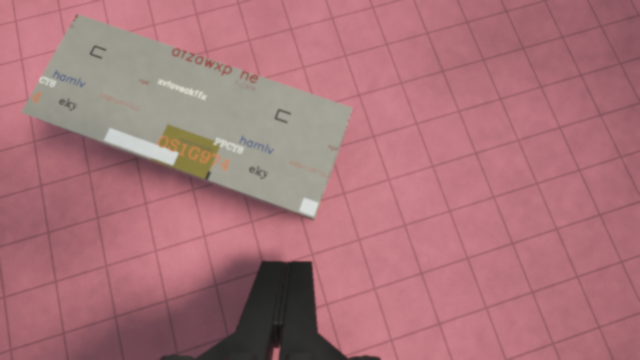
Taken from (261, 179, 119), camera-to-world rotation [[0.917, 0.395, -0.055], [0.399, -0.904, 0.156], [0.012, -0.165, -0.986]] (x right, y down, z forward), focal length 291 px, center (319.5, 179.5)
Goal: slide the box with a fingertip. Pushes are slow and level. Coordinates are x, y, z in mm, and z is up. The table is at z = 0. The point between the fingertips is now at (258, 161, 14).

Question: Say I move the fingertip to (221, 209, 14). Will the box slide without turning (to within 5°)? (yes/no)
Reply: no

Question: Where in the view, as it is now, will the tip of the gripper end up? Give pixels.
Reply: (250, 113)

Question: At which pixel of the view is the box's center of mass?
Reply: (207, 128)
